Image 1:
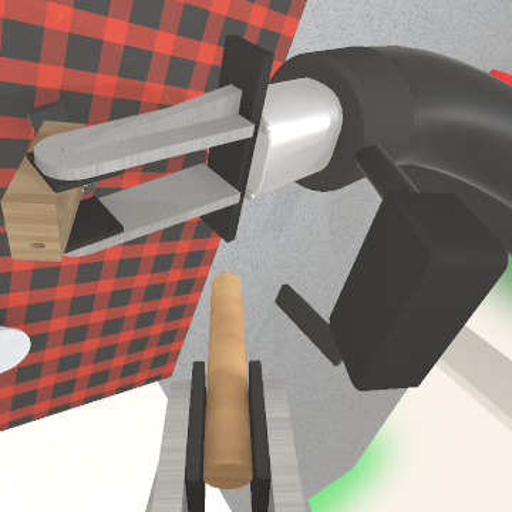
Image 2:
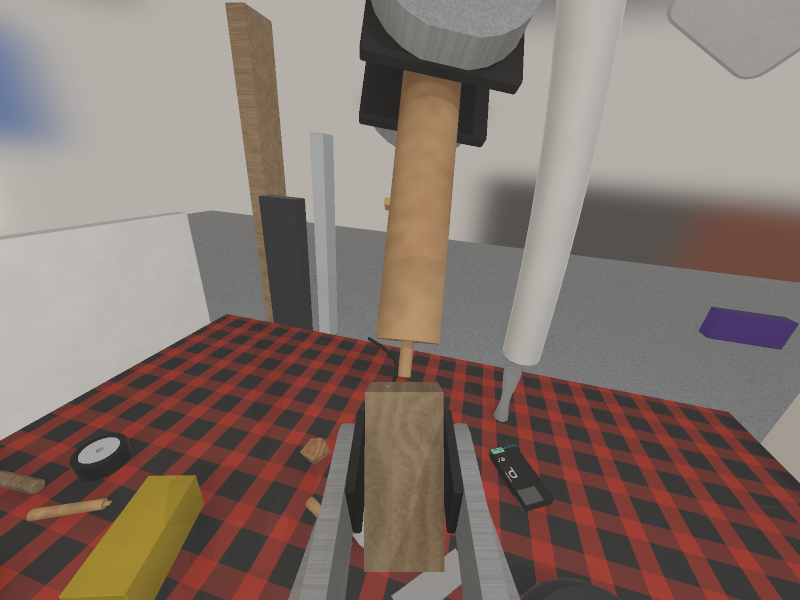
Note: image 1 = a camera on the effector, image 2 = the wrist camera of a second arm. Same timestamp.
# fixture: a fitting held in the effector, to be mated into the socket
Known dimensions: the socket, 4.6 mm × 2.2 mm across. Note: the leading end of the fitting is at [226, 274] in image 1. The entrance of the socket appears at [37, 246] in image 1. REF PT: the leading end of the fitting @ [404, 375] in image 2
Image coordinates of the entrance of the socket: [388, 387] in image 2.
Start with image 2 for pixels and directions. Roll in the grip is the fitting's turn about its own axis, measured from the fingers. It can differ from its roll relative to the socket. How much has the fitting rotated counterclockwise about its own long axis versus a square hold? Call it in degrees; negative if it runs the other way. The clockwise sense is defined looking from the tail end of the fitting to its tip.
-10.1

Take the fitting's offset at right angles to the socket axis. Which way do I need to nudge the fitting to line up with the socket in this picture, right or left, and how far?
Left, 3.0 mm

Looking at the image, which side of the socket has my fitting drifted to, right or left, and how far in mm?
Right, 3.0 mm

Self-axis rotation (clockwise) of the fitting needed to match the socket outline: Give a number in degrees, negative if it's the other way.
-1.6

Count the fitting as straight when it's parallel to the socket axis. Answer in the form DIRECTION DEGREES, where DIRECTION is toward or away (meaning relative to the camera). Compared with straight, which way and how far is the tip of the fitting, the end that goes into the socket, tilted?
toward 5.2

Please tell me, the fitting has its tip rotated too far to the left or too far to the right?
Too far to the left.

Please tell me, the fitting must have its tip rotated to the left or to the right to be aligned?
To the right.

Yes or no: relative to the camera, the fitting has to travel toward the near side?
No

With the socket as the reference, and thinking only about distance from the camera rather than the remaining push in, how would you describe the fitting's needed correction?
Further from the camera
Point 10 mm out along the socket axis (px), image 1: [28, 269]
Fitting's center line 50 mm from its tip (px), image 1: [227, 435]
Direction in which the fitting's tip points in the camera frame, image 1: [-0.02, -0.52, 0.85]
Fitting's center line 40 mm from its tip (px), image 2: [429, 107]
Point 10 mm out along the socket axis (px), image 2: [388, 355]
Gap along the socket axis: 13.7 mm
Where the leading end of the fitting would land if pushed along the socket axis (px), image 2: [404, 482]
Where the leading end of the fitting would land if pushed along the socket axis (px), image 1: [222, 243]
